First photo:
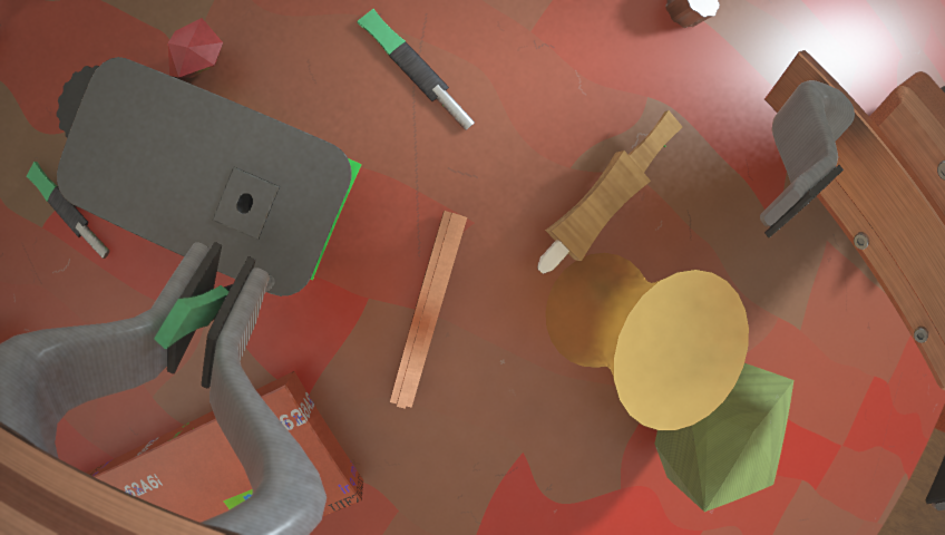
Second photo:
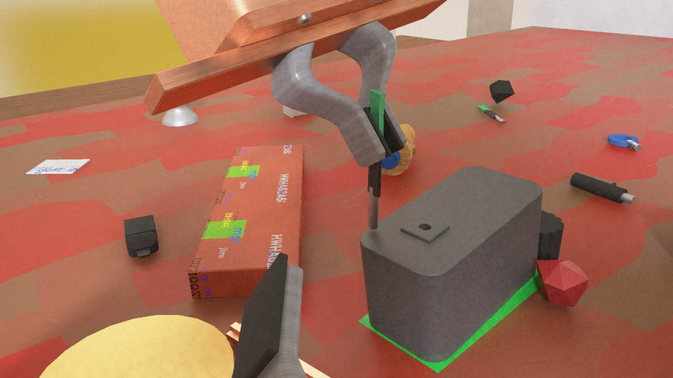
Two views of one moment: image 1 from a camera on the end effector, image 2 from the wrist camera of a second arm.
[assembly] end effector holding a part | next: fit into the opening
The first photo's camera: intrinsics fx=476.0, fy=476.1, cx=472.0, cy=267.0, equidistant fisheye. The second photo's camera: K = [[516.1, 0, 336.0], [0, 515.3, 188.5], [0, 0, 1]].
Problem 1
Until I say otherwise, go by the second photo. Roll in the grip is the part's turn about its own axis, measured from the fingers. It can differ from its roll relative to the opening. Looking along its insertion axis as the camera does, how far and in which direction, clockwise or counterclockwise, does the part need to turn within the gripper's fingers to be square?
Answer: It needs to turn 16° counterclockwise in the fingers.
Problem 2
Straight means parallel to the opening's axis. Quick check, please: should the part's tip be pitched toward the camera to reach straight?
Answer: No
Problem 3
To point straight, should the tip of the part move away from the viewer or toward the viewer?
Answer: away
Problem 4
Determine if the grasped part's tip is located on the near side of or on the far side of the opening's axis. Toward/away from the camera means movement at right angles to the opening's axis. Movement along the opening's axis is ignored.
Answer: Far side
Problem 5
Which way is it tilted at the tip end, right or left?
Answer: left
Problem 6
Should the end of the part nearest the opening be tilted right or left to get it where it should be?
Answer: right
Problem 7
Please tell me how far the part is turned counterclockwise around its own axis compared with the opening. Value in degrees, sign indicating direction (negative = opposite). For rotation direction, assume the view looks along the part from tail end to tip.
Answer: -16
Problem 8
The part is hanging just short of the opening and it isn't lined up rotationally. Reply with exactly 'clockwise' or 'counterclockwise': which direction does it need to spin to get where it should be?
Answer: counterclockwise
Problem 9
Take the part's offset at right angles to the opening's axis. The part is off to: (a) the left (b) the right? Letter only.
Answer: a
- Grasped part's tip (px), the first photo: (267, 283)
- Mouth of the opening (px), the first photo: (244, 203)
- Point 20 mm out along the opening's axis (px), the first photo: (224, 206)
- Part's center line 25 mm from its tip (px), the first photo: (235, 296)
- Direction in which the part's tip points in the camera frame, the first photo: [-0.17, -0.07, 0.98]
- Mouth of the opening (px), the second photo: (424, 226)
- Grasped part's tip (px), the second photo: (372, 226)
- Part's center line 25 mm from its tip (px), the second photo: (374, 168)
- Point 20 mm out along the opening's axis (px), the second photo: (422, 181)
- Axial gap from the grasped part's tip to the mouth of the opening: 0.4 mm
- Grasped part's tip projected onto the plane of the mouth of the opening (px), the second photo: (372, 227)
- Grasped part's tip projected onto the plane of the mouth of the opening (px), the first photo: (267, 282)
